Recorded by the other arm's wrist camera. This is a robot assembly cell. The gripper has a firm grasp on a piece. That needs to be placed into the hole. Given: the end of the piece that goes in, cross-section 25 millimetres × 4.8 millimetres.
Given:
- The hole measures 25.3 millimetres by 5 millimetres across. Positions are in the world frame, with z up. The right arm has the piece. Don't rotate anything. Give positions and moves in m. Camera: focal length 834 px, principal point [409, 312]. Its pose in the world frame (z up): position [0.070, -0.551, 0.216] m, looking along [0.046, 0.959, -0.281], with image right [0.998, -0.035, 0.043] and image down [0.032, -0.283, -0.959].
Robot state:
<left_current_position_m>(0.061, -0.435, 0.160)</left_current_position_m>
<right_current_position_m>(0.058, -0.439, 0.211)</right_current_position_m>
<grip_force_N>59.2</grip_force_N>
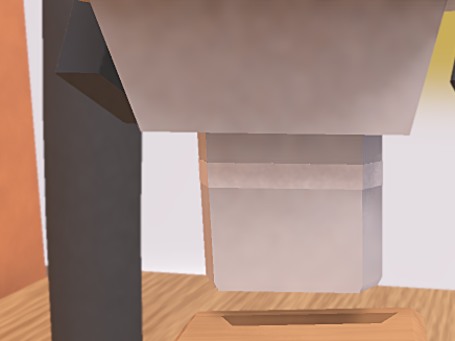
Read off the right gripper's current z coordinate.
0.211 m
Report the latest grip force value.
59.2 N
